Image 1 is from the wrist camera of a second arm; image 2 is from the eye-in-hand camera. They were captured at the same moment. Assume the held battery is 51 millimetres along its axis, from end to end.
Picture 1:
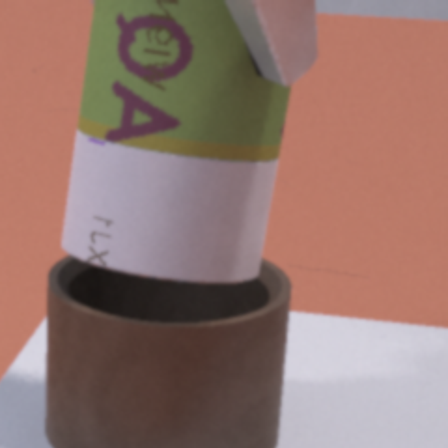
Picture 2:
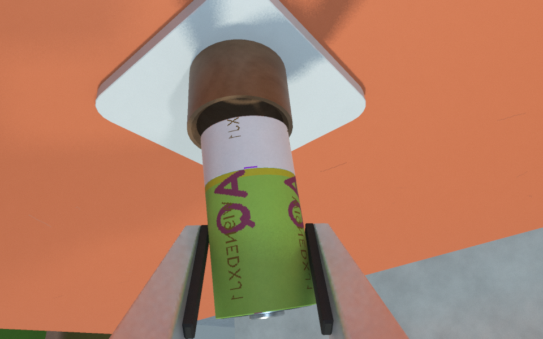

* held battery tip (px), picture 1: (159, 260)
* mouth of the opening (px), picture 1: (168, 280)
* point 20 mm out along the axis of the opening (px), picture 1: (176, 129)
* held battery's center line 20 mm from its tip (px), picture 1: (183, 105)
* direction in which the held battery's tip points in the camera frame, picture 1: [-0.13, 0.93, 0.34]
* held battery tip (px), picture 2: (244, 135)
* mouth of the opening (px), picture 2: (240, 130)
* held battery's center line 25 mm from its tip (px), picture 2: (254, 216)
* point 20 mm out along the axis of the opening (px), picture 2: (243, 188)
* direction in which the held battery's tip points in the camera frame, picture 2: [-0.14, -0.93, 0.33]
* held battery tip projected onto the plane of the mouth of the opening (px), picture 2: (244, 128)
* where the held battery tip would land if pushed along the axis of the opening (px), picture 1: (158, 278)

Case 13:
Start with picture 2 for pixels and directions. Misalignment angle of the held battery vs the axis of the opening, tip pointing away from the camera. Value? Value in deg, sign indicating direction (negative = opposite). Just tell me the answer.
-11

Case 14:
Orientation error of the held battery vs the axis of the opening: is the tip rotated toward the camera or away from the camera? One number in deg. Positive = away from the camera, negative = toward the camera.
-11

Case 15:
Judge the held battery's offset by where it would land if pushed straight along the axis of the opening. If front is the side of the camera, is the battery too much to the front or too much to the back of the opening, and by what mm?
Too much to the front, 1 mm.

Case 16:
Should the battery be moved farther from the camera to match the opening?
Yes

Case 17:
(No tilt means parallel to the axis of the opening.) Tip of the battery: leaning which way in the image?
Left

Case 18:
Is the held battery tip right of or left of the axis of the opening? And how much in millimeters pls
right, 1 mm

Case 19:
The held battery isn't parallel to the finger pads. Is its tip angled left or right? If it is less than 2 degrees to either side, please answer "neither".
left

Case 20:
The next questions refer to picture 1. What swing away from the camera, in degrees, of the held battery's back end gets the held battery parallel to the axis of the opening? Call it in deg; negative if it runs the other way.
-10

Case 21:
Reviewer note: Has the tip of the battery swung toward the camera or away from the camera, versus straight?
The tip has swung 10° toward the camera.
